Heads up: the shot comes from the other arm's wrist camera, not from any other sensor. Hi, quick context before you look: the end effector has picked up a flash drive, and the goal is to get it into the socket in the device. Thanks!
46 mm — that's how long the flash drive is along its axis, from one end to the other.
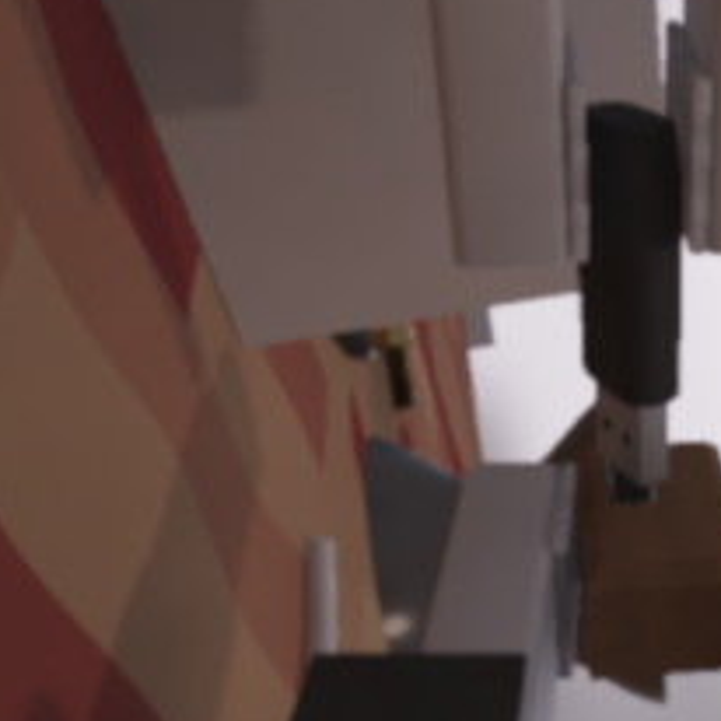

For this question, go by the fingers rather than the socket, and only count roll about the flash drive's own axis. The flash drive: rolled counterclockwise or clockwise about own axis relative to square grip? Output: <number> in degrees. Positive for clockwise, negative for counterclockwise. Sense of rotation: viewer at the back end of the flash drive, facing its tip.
-22
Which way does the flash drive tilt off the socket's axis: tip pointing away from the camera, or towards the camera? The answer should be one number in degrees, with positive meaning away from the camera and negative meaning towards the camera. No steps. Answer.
-1
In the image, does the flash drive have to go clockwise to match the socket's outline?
Yes.
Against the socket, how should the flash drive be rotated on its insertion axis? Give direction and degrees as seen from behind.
Clockwise 24°
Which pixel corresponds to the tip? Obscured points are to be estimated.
(632, 465)
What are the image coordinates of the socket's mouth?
(630, 479)
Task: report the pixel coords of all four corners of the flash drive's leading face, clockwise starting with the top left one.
(596, 451), (625, 443), (669, 479), (639, 488)
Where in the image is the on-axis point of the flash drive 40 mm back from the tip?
(626, 164)
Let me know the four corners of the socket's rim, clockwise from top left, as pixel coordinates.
(609, 458), (643, 456), (653, 501), (616, 503)
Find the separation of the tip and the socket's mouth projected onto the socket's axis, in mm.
3 mm
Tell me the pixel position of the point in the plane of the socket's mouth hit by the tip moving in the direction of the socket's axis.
(632, 484)
